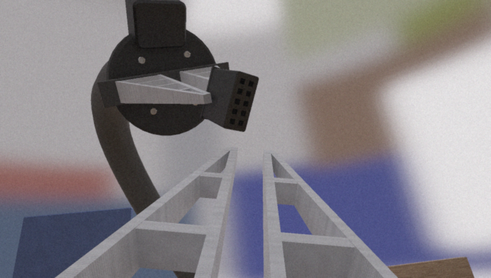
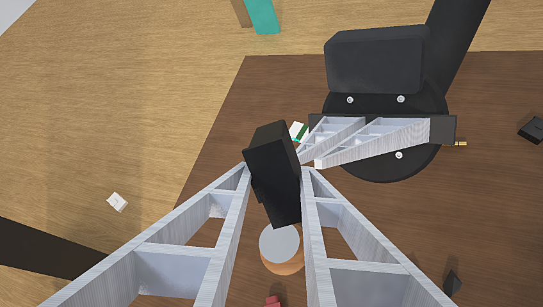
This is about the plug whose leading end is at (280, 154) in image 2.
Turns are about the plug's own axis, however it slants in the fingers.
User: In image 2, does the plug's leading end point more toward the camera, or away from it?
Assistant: Away

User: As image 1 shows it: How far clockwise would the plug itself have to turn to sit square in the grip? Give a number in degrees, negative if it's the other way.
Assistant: -24
